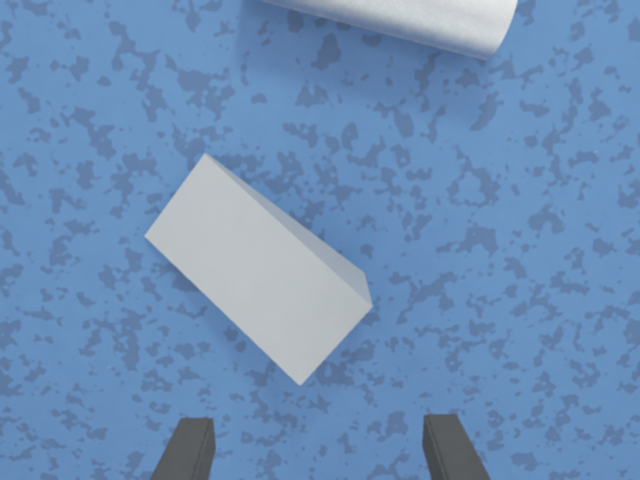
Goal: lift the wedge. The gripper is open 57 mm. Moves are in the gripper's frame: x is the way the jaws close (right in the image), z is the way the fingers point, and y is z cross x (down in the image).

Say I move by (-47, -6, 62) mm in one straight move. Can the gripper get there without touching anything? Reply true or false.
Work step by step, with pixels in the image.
Path of the gripper's tip: (318, 431) to (196, 311)
Height above the table: 98 mm to 36 mm
Nothing is in the way.
Answer: true

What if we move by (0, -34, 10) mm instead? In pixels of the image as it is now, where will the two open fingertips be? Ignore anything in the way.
(212, 306) and (422, 303)

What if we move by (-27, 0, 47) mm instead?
(164, 345) and (322, 343)
